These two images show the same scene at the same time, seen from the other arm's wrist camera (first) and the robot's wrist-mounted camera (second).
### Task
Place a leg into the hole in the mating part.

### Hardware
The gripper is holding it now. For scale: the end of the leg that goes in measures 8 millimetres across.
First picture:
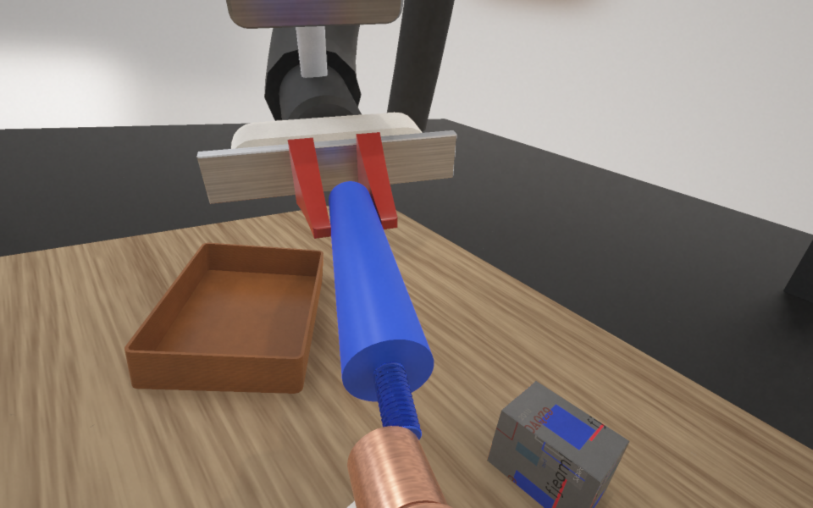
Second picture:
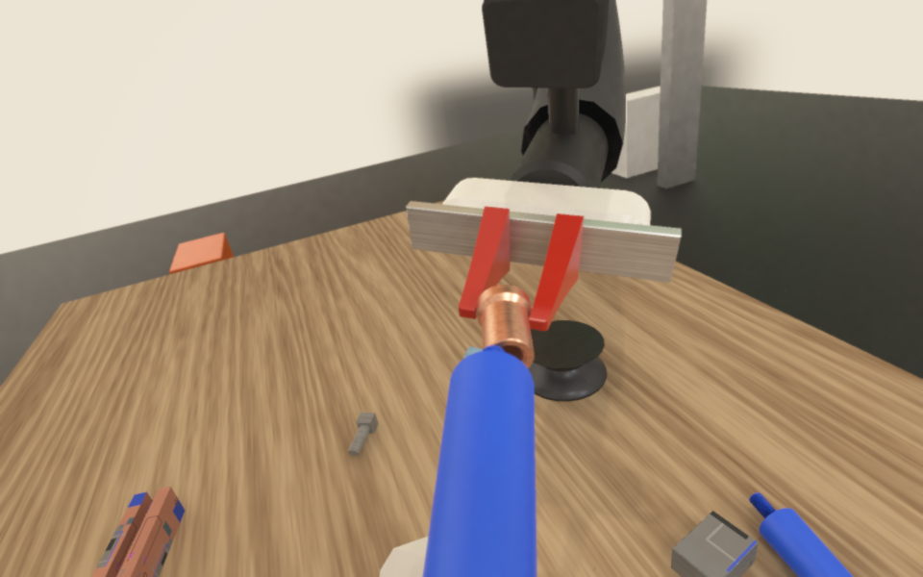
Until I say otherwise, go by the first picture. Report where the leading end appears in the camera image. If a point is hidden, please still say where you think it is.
(404, 438)

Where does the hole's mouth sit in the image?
(384, 456)

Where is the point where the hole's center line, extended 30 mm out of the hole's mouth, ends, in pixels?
(356, 373)

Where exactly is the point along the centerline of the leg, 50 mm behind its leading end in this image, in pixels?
(368, 284)

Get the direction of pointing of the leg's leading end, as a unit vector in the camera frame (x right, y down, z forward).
[0.21, 0.58, -0.79]

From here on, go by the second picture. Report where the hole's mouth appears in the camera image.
(508, 358)

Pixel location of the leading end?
(493, 356)

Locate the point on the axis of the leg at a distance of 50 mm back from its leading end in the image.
(486, 474)

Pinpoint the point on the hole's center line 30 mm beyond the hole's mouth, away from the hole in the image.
(517, 443)

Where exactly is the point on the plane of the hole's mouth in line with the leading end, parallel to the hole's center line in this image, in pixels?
(493, 353)

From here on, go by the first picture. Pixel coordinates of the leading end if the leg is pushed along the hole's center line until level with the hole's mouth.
(405, 442)

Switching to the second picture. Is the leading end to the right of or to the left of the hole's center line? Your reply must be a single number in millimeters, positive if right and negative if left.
-4.5

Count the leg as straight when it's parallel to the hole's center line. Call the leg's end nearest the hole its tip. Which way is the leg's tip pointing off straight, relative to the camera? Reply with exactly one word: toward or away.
away

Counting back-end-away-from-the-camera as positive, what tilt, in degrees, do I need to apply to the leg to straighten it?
17 degrees

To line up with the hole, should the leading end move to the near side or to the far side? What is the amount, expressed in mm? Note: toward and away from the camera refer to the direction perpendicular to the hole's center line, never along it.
Far side, 2.4 mm
